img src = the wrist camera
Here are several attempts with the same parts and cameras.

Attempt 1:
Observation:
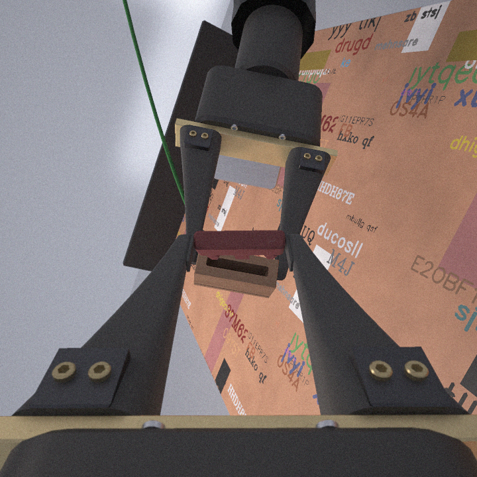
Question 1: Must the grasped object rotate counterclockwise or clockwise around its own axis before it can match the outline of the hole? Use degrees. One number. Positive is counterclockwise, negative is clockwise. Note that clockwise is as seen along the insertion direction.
-9
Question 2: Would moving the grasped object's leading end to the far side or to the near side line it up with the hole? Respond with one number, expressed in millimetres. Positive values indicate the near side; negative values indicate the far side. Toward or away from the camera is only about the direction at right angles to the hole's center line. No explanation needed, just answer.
-3
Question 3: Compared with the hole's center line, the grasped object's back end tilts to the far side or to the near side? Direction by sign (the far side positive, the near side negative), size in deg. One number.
-13
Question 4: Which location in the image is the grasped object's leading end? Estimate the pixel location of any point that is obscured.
(242, 254)
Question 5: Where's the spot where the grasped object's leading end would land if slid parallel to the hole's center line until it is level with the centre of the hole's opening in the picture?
(236, 271)

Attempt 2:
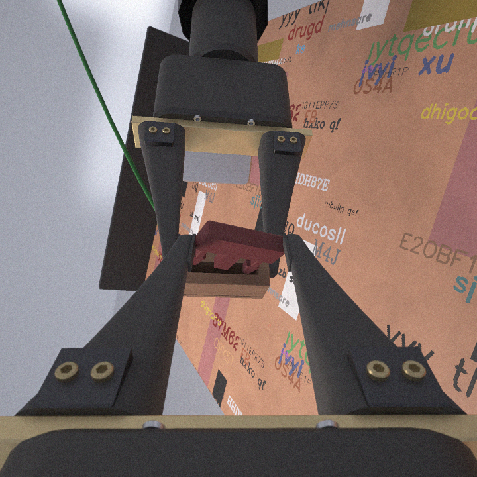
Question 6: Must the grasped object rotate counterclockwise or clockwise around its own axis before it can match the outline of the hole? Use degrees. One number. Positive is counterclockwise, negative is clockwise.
0
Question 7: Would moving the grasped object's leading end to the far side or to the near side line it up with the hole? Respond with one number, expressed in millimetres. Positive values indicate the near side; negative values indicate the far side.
-1
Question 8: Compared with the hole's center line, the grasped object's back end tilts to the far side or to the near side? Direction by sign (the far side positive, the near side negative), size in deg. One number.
5
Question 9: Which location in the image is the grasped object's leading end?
(220, 264)
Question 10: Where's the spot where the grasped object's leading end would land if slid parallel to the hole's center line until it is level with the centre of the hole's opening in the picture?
(219, 268)

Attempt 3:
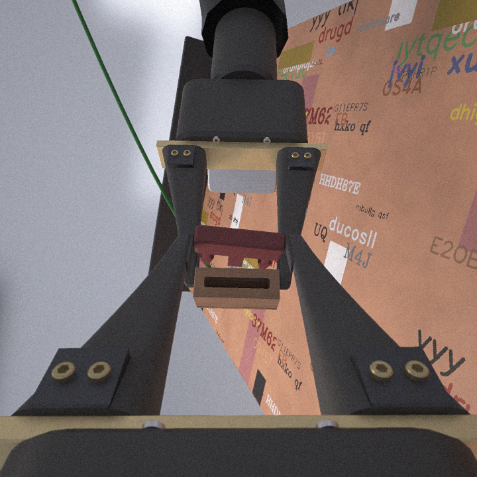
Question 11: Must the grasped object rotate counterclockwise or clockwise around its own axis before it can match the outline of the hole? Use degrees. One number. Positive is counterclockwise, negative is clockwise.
2
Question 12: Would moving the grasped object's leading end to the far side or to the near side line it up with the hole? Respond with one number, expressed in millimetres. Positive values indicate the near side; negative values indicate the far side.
4
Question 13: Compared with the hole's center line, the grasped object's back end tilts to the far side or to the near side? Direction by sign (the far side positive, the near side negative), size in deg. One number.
-3
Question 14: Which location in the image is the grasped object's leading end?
(234, 261)
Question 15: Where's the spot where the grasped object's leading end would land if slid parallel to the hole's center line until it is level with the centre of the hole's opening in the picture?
(235, 275)

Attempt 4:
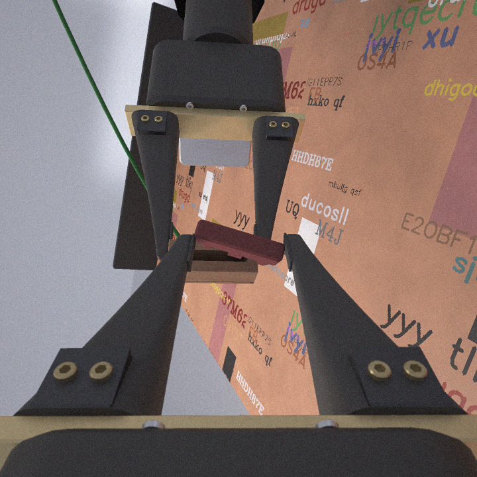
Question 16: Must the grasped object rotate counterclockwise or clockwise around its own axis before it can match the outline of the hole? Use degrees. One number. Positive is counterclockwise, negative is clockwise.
15
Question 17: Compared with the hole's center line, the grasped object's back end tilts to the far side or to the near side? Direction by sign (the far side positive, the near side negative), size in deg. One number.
-11
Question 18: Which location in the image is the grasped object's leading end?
(235, 252)
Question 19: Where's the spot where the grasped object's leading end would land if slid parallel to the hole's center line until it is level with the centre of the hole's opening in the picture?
(234, 256)

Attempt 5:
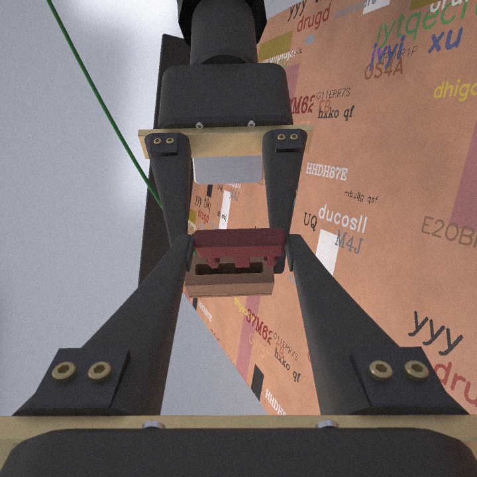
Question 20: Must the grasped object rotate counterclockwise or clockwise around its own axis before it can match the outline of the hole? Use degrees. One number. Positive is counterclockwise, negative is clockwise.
2
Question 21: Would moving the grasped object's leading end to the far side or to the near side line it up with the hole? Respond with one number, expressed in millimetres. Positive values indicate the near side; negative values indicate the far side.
-1
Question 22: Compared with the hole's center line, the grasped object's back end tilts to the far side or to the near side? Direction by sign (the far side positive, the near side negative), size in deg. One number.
-2
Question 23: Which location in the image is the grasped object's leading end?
(242, 262)
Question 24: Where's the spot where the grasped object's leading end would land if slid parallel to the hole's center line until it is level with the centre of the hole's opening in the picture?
(242, 270)

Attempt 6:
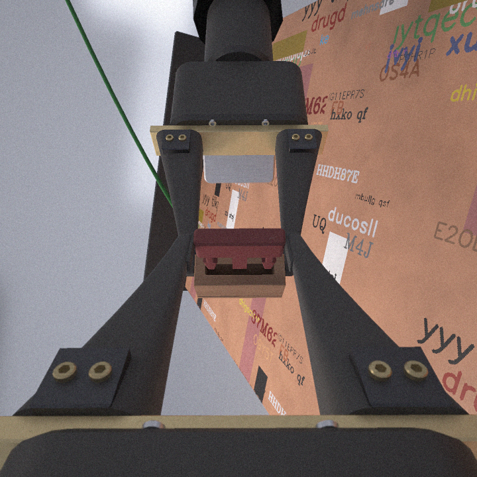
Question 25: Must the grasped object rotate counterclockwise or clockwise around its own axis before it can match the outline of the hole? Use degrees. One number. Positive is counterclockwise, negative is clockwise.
0
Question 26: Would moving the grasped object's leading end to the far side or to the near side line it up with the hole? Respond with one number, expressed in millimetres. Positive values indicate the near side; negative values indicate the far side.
0
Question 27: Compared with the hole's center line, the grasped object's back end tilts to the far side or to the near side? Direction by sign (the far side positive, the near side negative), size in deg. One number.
0
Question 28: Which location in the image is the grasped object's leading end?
(239, 264)
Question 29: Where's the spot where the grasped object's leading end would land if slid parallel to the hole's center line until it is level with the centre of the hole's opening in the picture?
(239, 269)

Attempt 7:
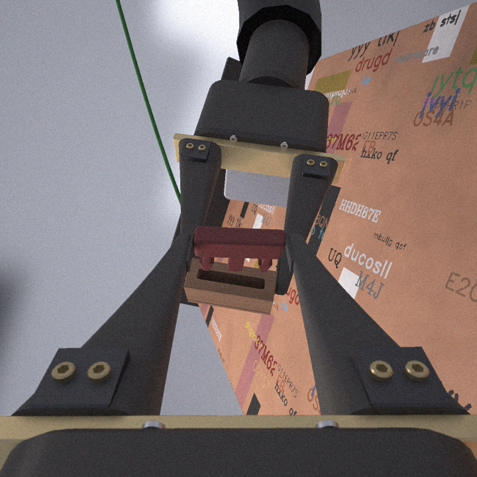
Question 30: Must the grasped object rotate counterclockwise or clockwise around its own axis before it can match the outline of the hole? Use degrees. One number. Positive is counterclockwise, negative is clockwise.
-10
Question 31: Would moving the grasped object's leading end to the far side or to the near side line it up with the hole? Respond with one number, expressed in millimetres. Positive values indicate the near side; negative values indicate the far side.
1
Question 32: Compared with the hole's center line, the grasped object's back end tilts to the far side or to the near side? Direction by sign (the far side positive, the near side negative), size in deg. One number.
-1
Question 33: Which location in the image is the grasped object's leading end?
(234, 266)
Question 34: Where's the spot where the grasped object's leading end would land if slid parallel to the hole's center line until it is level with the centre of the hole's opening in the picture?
(234, 276)

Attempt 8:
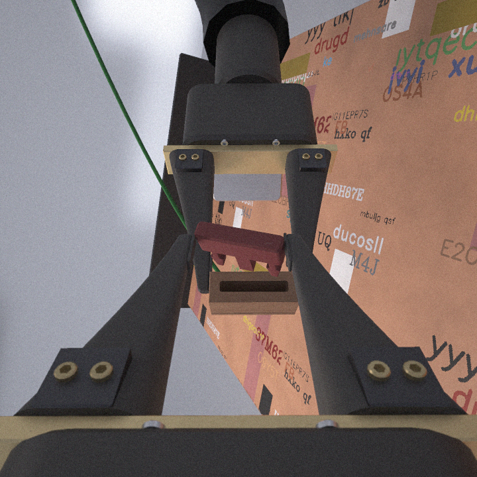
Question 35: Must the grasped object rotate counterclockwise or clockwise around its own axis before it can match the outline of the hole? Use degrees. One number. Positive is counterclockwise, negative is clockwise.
16
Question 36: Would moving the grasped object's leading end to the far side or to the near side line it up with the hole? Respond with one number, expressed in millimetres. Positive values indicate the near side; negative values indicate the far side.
5
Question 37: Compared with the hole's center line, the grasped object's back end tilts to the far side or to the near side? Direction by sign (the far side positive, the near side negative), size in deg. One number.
-1
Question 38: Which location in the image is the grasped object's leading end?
(248, 265)
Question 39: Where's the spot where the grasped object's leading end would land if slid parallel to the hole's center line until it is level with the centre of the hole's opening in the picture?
(247, 276)
